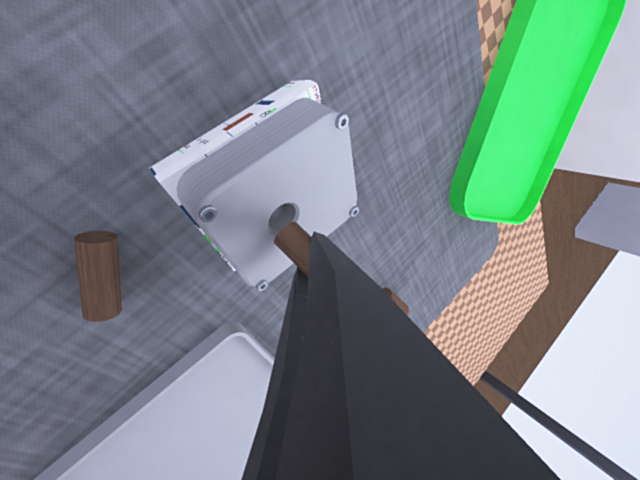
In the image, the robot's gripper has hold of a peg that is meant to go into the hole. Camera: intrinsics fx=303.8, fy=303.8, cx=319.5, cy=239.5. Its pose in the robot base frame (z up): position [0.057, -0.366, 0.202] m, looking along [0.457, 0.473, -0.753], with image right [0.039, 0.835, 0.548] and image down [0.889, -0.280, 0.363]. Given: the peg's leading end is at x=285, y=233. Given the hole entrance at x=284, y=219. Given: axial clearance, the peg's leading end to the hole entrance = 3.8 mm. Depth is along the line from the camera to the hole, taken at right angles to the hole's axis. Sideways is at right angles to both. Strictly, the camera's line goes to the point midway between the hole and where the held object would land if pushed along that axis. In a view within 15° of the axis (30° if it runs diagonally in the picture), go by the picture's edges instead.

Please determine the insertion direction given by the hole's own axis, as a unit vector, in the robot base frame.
[-0.28, -0.12, -0.95]

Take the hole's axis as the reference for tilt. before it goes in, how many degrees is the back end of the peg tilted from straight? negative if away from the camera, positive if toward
-17°

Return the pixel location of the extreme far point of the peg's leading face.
x=289, y=236

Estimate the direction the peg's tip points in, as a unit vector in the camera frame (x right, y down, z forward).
[-0.71, -0.66, 0.25]

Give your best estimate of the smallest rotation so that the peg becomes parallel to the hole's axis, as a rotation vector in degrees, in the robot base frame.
[10, -14, -1]

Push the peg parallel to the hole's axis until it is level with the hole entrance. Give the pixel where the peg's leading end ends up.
x=281, y=228

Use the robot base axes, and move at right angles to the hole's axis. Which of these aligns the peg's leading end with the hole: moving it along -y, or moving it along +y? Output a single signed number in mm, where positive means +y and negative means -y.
2

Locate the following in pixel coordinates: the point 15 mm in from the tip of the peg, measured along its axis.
x=306, y=254

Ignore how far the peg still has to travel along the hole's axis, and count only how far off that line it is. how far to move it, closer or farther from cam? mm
closer, 3 mm

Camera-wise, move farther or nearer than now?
Nearer

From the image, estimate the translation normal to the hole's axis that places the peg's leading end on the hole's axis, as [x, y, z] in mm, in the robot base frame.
[-5.3, 1.6, 1.4]

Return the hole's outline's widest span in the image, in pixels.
32 px

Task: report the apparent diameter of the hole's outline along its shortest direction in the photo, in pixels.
21 px
